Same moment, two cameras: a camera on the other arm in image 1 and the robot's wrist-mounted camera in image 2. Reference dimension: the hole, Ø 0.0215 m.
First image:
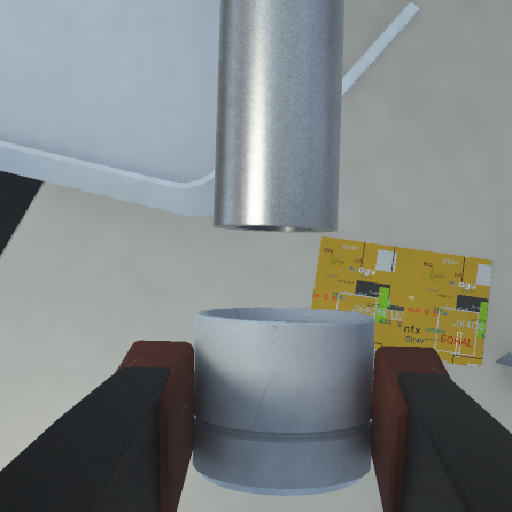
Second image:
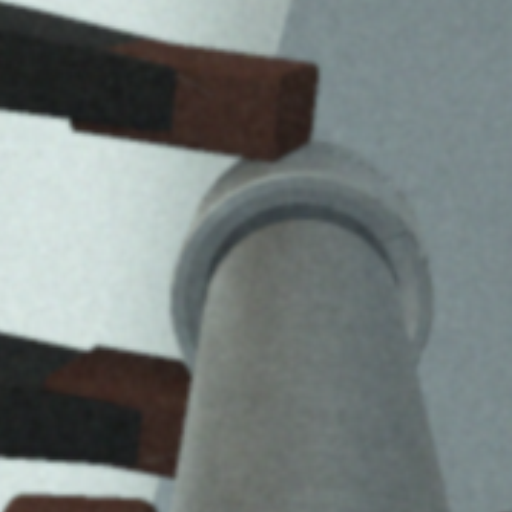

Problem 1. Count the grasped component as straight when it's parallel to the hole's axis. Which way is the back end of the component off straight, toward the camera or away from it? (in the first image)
Away from the camera, by 2°.

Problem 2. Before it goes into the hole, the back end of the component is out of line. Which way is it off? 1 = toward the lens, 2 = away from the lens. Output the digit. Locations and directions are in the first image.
2

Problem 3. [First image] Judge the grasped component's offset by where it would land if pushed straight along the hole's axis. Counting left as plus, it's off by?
2 mm
